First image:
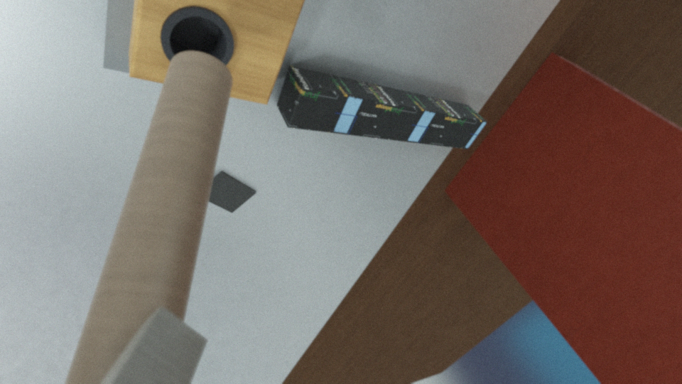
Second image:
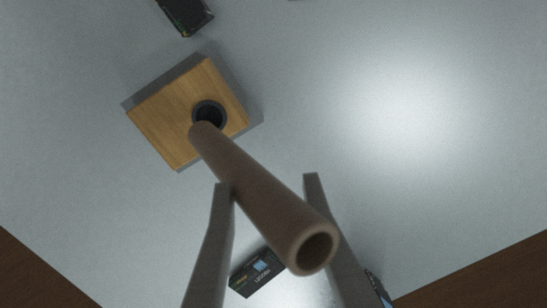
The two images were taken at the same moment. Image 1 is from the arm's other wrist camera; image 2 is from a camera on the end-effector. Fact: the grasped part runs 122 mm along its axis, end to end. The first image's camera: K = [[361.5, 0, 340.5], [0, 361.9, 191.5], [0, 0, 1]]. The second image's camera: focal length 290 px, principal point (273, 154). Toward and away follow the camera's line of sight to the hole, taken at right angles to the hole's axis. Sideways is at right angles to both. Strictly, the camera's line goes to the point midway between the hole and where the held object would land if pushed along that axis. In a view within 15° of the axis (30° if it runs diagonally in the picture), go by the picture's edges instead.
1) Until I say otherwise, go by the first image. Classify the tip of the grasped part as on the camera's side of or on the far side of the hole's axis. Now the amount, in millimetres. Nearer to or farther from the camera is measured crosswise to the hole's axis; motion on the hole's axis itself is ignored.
3 mm to the camera's side
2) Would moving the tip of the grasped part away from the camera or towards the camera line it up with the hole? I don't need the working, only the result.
away
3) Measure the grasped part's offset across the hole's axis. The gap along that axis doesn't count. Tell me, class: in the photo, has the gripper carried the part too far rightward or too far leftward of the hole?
It has carried it too far leftward.
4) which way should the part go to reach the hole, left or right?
right
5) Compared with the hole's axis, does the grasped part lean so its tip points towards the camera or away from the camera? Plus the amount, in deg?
14 degrees towards
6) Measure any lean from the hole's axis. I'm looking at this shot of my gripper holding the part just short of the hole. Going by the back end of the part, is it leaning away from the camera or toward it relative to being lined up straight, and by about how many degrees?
Away from the camera, 14°
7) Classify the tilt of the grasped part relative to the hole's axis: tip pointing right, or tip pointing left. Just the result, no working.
right
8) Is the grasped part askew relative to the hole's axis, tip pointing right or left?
right
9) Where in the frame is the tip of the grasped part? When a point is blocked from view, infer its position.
(201, 75)
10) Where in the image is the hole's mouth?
(199, 44)
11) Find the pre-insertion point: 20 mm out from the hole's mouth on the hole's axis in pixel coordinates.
(207, 70)
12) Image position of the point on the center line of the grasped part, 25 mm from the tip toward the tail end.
(185, 139)
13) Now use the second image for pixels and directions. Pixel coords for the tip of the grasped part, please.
(202, 135)
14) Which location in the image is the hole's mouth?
(209, 117)
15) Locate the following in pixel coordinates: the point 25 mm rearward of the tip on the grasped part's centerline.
(214, 147)
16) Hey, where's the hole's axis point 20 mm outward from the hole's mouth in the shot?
(204, 125)
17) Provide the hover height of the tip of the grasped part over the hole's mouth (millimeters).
28
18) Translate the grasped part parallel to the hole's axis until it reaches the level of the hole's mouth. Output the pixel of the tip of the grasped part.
(209, 122)
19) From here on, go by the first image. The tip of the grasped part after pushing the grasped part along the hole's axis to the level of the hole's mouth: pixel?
(191, 37)
